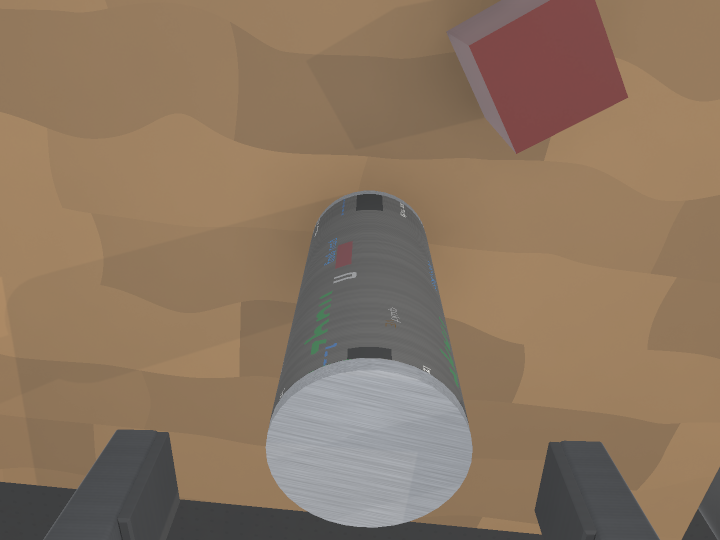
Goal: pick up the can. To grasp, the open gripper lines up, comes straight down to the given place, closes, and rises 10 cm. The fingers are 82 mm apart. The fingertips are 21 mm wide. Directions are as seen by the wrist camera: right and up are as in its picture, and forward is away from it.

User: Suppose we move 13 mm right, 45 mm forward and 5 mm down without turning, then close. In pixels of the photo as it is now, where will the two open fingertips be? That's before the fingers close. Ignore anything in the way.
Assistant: (264, 434) and (536, 441)

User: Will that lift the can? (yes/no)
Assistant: yes

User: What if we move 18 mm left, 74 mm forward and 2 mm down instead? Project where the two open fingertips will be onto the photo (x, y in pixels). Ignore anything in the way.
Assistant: (191, 402) and (424, 407)

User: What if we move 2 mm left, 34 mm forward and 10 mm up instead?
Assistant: (204, 392) and (495, 400)

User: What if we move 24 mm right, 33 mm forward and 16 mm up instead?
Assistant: (298, 372) and (591, 379)

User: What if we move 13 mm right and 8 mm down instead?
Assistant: (233, 501) and (598, 511)

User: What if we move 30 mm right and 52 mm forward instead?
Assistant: (321, 411) and (583, 417)

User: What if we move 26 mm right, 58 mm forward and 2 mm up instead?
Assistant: (311, 399) and (564, 405)

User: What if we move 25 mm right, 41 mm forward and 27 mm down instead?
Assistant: (304, 511) and (583, 519)

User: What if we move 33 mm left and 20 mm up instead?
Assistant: (27, 376) and (392, 385)
